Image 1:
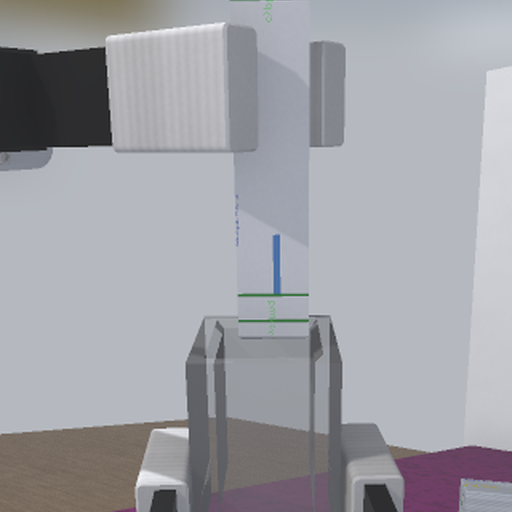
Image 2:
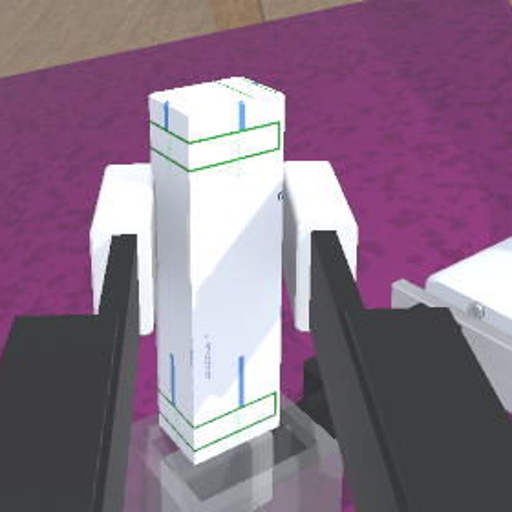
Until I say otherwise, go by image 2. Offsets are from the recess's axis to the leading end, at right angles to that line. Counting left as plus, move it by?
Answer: -2.2 mm
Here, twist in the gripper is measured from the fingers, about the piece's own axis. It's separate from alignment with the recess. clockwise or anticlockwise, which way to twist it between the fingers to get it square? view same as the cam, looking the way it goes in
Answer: clockwise
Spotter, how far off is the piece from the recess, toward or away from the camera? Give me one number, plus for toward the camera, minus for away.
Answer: -0.8 mm
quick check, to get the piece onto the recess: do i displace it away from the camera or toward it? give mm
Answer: toward the camera, 0.8 mm
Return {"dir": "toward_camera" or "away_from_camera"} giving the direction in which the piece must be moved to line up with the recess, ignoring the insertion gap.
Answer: {"dir": "toward_camera"}
